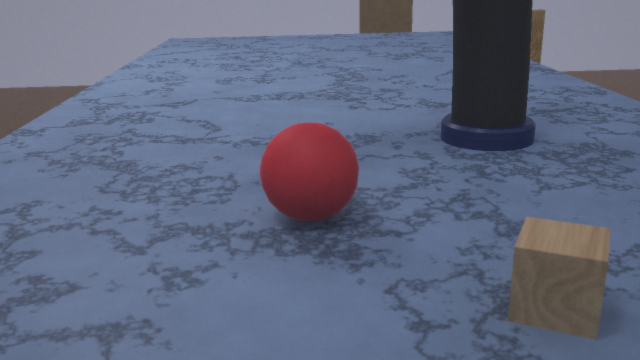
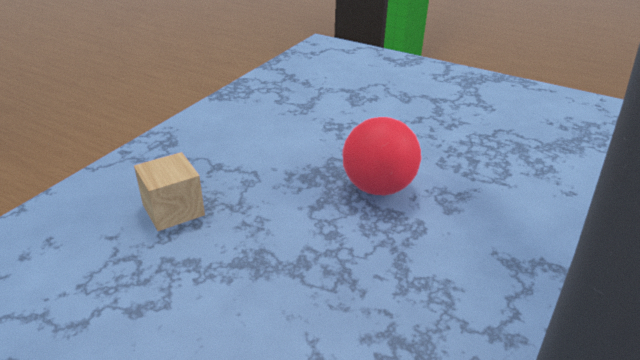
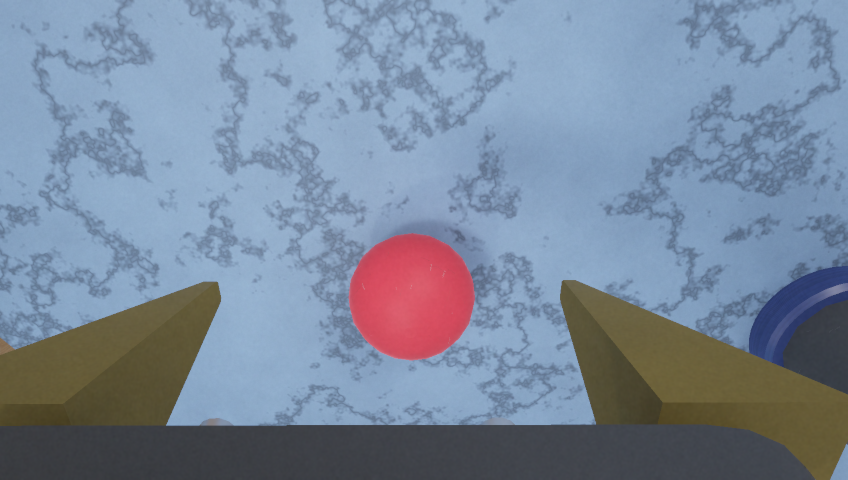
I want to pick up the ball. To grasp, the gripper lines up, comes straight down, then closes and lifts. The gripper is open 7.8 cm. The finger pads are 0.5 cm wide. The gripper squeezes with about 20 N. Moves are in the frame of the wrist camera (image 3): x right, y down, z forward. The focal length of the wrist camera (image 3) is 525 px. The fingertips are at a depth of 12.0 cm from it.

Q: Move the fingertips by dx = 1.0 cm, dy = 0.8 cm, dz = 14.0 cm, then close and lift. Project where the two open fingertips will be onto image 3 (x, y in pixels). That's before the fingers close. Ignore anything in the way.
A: (350, 279) and (507, 278)

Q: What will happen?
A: It slips out as the fingers close.
